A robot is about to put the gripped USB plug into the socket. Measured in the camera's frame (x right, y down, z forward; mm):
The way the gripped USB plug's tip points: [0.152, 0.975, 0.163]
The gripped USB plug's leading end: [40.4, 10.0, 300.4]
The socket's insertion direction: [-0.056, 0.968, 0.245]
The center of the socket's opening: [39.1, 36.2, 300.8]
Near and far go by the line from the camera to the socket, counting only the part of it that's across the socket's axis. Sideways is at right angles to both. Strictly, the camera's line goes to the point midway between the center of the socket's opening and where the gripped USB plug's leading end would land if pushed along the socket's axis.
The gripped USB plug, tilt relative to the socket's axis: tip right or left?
Right

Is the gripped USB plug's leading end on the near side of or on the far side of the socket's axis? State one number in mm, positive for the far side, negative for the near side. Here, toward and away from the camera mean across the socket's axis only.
5.9

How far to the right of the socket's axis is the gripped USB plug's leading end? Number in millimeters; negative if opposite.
-1.1

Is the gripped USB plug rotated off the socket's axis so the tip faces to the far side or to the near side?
Near side
